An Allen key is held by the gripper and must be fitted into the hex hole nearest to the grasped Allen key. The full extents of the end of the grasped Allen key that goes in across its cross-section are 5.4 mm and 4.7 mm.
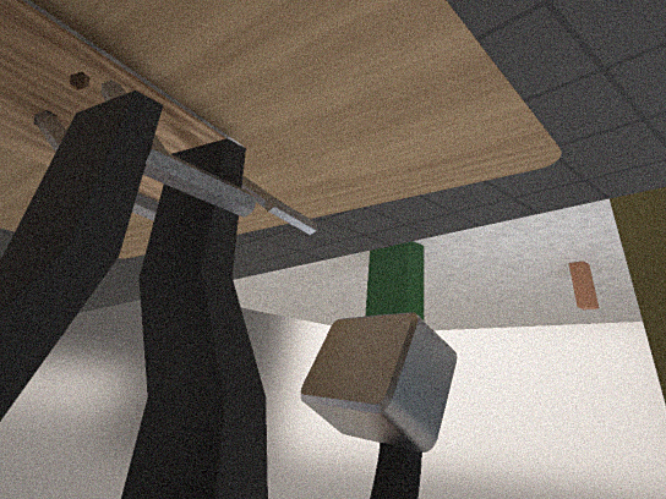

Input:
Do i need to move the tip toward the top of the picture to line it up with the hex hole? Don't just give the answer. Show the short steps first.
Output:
Tip at (110, 88), hex hole at (80, 80)
Gap along the axis ≈ 25.9 mm
Pushed straight in, it lands at (86, 71)
Its miss has a component of 8.1 px toward the top of the picture
Scale that way ≈ 2.92 px/mm
Offset = 8.1 / 2.92 = 2.8 mm
Final answer: No
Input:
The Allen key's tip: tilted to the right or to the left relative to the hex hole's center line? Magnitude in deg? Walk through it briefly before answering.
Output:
Tip at (110, 88)
50 mm back along its center line: (142, 141)
If it were straight, that would be at (181, 138)
The difference has a component of 37.9 px to the left
At about 5.04 px/mm, that's 37.9 / 5.04 = 7.5 mm
Its back end leans asin(7.5 / 50) = 9° that way, so its tip points to the right
Final answer: Right, 9 deg
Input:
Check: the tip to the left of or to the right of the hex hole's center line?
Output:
Right
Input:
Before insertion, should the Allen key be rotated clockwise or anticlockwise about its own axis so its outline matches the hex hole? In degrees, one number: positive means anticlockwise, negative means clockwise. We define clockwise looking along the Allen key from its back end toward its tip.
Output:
-5
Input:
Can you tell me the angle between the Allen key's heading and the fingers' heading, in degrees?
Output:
53 deg
